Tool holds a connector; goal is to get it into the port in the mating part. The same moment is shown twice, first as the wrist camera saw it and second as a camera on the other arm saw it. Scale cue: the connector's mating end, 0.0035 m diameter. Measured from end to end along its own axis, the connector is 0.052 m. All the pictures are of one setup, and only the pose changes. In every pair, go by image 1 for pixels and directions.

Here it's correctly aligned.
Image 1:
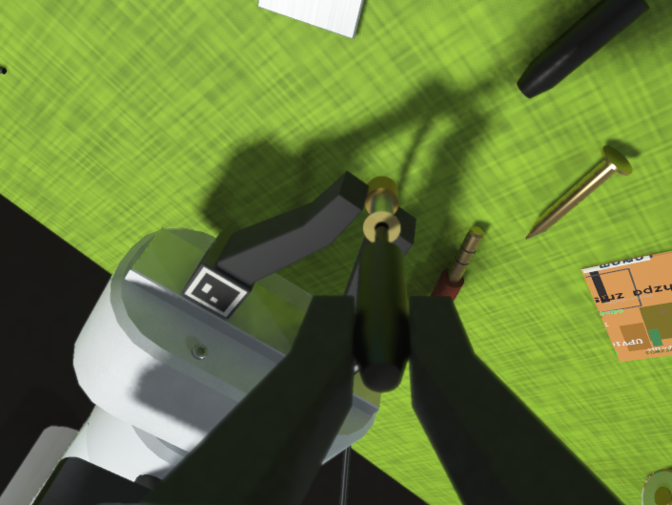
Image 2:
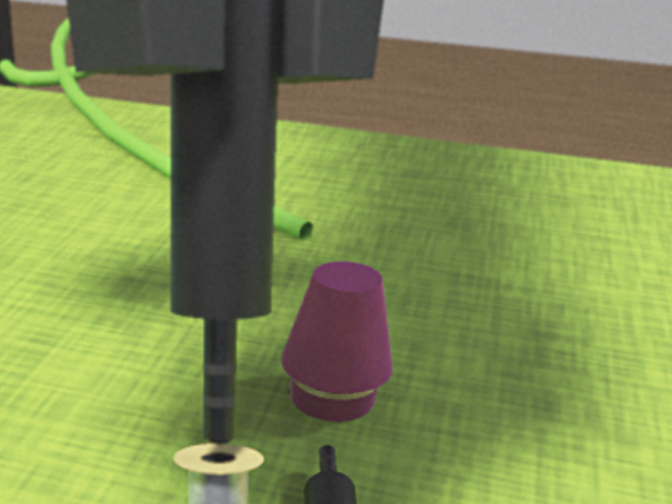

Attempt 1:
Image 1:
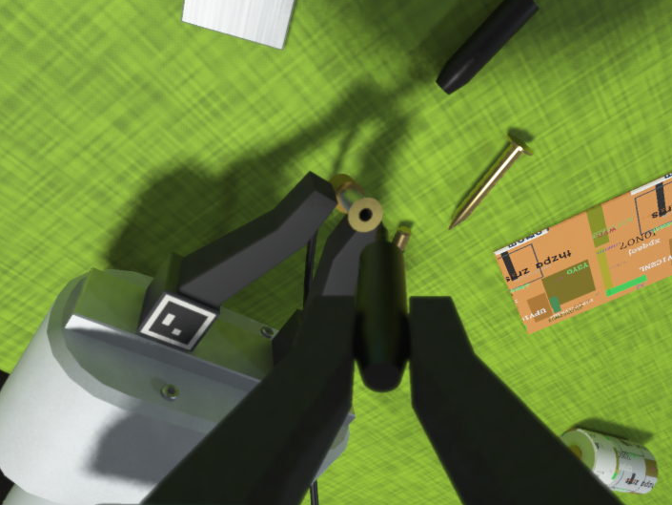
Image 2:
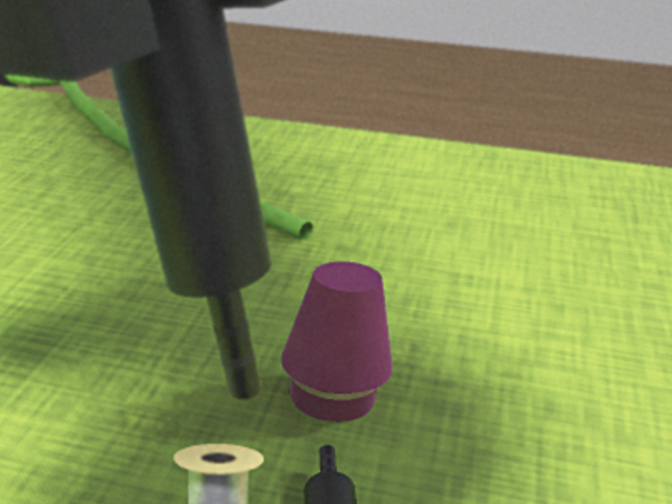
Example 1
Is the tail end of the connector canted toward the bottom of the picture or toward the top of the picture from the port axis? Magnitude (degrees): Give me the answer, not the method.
6° down
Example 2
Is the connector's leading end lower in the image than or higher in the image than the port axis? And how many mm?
2.2 mm lower
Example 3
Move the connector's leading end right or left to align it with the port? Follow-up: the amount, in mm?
1.9 mm left
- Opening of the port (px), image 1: (365, 214)

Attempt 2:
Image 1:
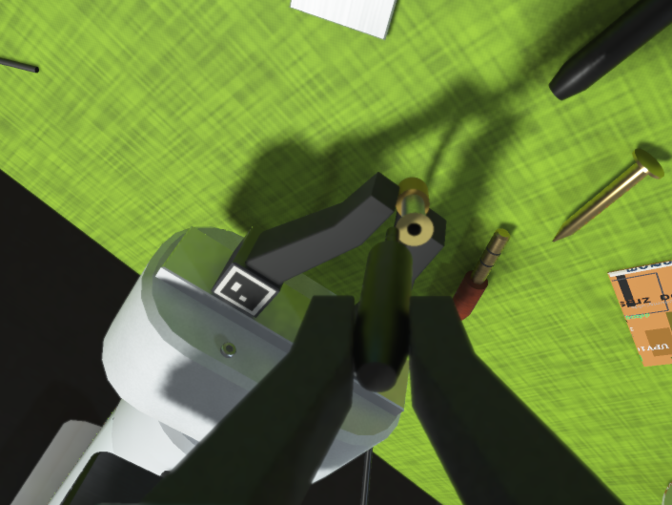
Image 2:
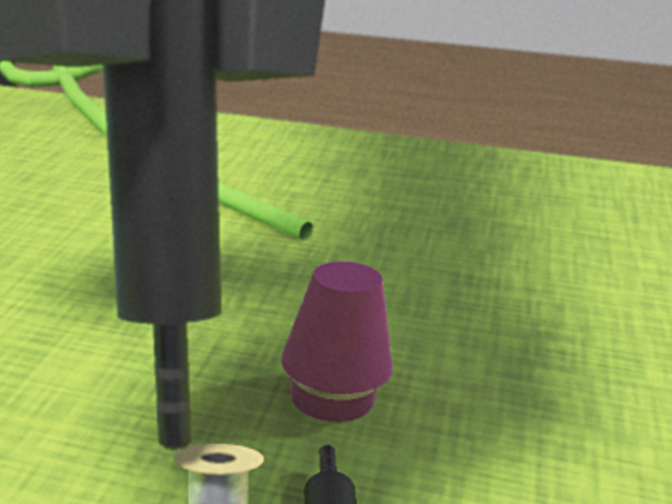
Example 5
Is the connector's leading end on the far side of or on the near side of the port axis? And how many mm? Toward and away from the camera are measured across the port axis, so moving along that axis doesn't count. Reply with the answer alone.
0.6 mm to the near side
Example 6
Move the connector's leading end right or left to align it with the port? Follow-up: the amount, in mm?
5.4 mm right
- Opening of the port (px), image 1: (414, 229)
